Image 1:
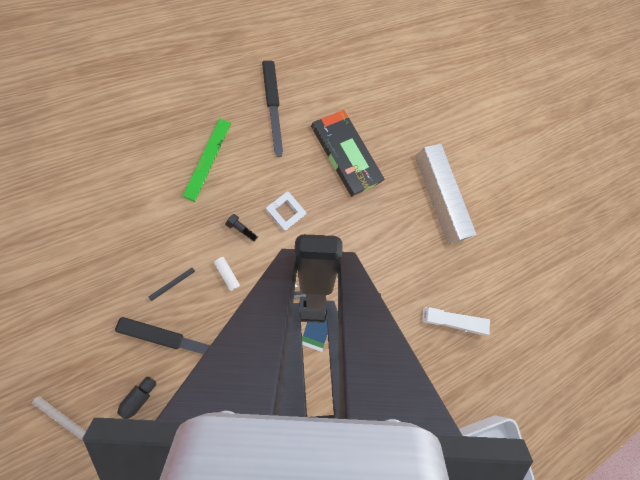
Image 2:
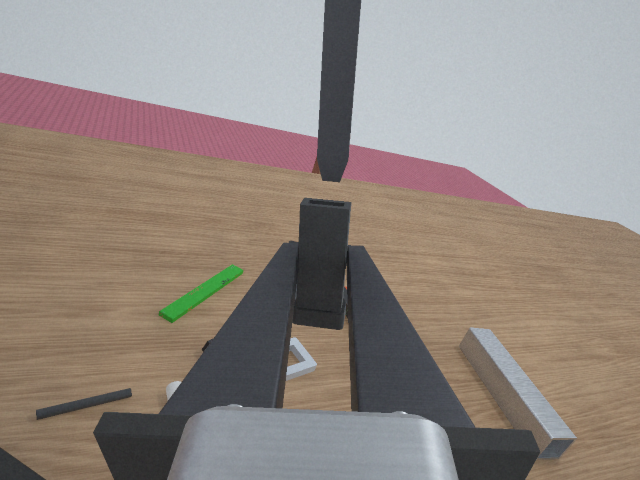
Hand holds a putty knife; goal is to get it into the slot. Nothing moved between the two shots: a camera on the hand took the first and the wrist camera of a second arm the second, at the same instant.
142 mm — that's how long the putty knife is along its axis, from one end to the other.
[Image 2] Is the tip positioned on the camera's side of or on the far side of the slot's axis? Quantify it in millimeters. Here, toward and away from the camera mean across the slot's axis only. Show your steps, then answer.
Tip at [331, 181], slot at [326, 203]
Gap along the axis ≈ 10.0 mm
Pushed straight in, it lands at [329, 207]
Its miss has a component of 4.0 px towards the camera
Scale that way ≈ 0.8 px/mm
Offset = 4.0 / 0.8 = 5.0 mm
So: 5.0 mm to the camera's side

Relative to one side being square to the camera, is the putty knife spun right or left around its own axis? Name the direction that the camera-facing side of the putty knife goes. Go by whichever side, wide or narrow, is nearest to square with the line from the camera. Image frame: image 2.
Left
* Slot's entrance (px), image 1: [312, 304]
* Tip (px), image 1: [315, 308]
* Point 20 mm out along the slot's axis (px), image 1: [313, 298]
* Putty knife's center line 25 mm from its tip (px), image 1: [315, 302]
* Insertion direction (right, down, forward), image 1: [-0.02, 0.31, 0.95]
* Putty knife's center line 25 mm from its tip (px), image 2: [335, 109]
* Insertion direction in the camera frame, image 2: [-0.05, 0.92, 0.38]
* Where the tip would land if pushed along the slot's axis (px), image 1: [315, 311]
